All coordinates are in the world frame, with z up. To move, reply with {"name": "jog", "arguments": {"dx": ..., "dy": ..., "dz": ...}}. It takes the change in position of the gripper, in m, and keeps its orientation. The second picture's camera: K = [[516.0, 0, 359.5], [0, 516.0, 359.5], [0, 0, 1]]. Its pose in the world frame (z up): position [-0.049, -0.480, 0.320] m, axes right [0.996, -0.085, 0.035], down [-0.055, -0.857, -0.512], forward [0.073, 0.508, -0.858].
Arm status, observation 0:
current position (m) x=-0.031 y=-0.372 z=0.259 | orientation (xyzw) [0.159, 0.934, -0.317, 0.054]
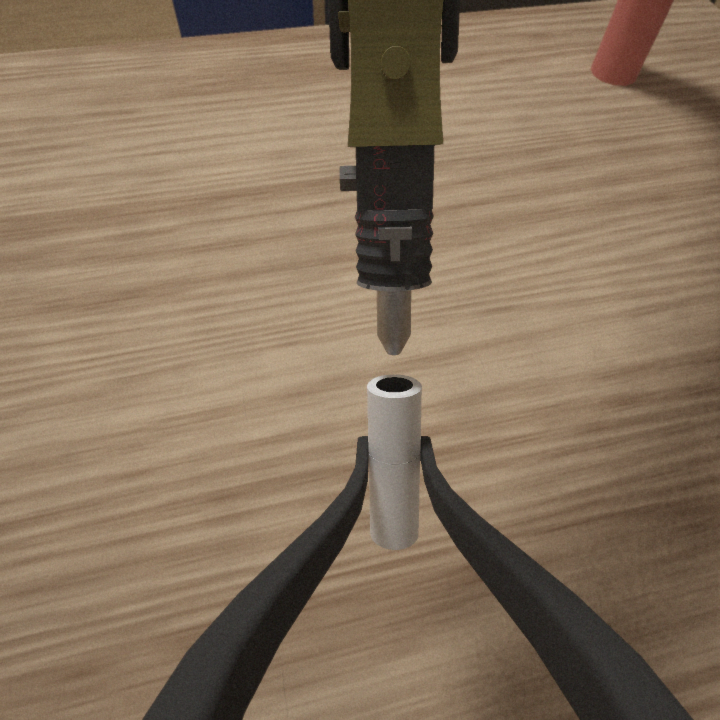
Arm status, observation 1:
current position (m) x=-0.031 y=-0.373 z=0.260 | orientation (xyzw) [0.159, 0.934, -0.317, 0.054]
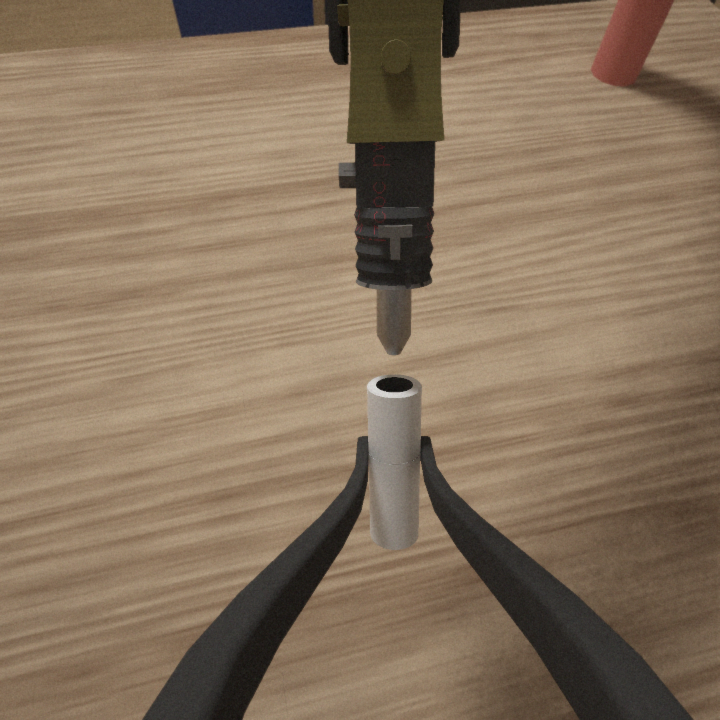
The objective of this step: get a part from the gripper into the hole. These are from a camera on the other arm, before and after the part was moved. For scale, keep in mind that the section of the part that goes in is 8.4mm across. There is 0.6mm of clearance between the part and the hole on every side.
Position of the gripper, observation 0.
x=-0.031 y=-0.372 z=0.259
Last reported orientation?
[0.159, 0.934, -0.317, 0.054]
